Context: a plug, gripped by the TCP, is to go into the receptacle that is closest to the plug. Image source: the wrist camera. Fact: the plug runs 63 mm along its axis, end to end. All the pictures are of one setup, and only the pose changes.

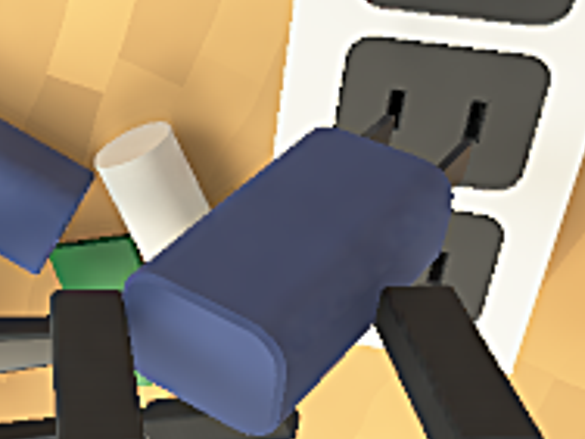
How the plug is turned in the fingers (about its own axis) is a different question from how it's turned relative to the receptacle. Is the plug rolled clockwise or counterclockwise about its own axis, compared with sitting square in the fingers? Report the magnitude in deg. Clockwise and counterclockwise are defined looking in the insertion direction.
Counterclockwise, 3 deg
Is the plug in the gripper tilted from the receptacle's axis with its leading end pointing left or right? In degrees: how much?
Right, 22 deg
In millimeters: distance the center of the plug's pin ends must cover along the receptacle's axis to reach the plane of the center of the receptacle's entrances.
13 mm

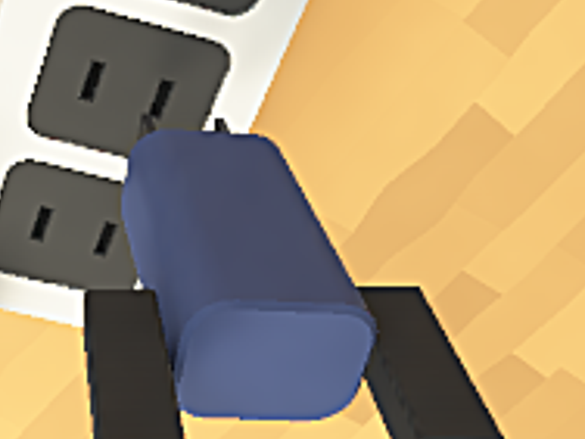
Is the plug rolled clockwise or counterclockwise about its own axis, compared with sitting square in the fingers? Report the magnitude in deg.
Clockwise, 6 deg
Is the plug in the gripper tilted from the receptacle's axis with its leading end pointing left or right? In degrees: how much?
Left, 2 deg
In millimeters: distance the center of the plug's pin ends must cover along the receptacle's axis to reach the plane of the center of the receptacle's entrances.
8 mm
